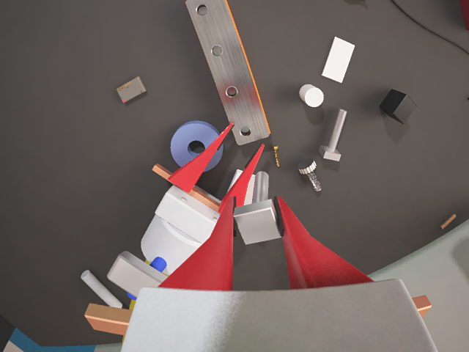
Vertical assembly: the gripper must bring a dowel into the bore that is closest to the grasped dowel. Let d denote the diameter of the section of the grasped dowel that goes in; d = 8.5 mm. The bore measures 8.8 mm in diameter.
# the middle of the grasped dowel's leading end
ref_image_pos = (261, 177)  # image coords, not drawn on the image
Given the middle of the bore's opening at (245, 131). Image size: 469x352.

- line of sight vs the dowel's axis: 27°
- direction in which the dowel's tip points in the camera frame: [0.12, -0.45, 0.88]
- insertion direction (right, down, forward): [0.00, -0.46, 0.89]
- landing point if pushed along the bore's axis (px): (253, 132)
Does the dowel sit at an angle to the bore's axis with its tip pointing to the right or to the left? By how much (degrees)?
7° right
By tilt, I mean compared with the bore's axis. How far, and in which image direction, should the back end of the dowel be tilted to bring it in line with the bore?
7° to the right
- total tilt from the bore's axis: 7°
